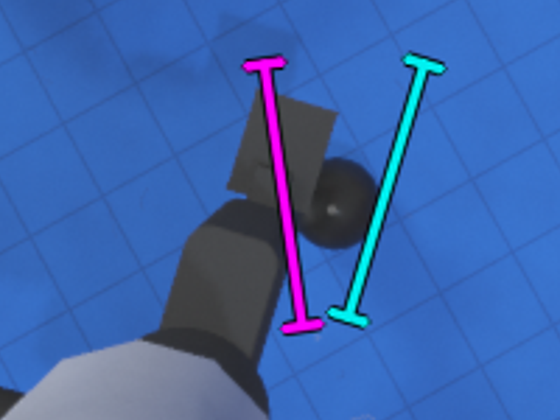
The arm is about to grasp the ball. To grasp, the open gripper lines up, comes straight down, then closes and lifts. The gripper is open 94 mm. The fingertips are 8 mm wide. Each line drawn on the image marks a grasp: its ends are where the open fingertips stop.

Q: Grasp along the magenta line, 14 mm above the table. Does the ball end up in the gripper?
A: No
